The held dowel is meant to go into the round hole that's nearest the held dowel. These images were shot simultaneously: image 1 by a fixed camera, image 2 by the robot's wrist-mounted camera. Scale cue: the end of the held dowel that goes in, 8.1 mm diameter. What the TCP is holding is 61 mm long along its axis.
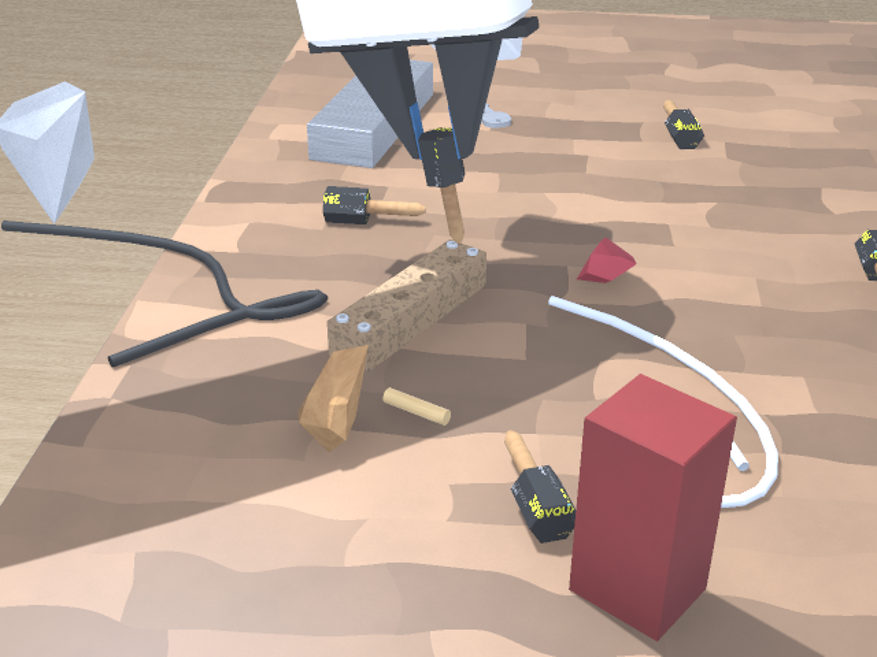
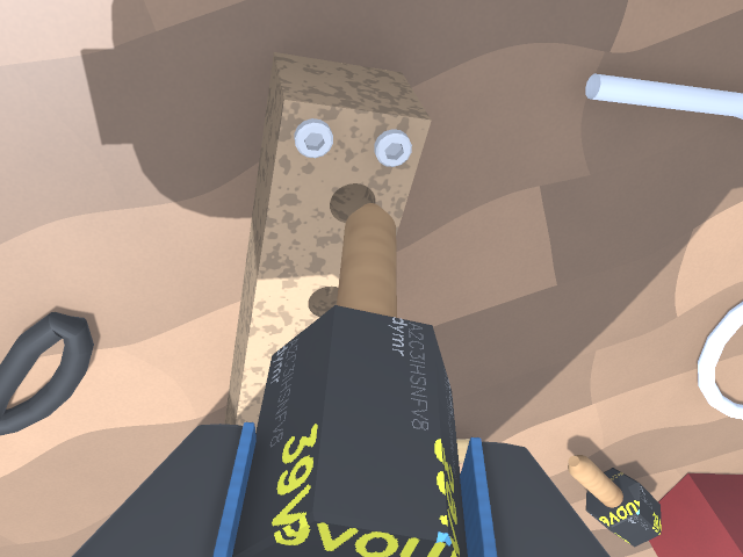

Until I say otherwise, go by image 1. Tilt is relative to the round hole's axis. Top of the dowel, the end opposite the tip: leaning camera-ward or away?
Away
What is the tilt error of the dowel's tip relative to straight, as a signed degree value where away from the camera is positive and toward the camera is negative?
-6°
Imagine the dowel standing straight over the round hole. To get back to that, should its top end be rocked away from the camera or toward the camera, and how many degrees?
Toward the camera, 6 degrees.
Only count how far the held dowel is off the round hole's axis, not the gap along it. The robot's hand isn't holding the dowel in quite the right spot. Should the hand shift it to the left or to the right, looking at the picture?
It should shift it to the left.
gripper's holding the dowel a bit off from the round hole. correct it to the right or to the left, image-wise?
to the left
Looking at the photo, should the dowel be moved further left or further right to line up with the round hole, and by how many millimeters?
Further left, 2.8 mm
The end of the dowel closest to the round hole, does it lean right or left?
It leans right.
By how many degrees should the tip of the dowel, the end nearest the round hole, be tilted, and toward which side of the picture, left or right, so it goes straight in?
11° to the left
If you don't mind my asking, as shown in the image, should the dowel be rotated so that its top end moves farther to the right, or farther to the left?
Its top end should move 11° farther to the right.
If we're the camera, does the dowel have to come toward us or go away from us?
toward us
